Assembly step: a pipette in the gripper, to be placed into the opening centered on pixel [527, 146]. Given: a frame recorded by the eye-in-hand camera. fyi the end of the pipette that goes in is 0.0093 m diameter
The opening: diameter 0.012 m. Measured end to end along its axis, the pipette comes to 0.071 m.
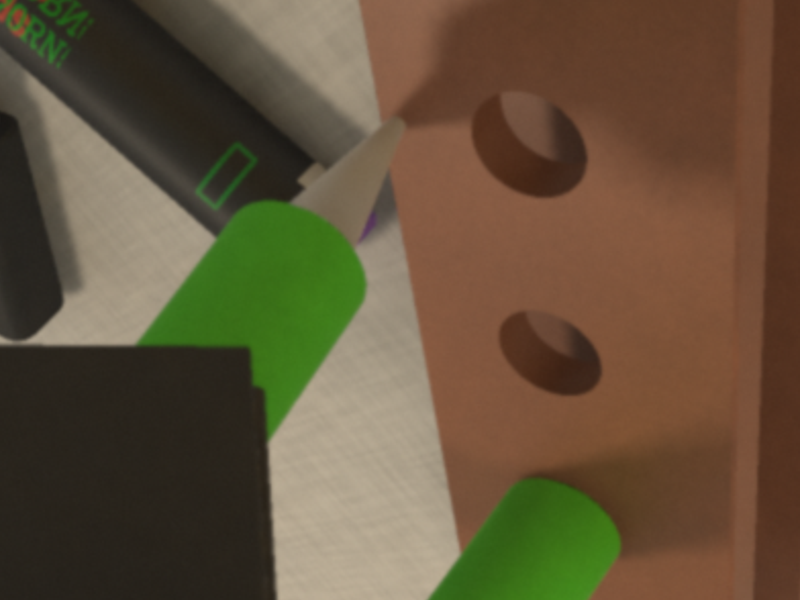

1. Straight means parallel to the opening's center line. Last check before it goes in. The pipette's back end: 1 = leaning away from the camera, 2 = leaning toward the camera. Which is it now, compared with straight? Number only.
2
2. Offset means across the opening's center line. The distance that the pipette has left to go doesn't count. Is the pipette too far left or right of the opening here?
left
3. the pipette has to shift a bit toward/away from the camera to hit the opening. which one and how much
toward, 9.0 mm
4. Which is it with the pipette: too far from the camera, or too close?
Too far from the camera, 9.0 mm.
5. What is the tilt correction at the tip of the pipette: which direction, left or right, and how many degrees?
Right, 5.2°
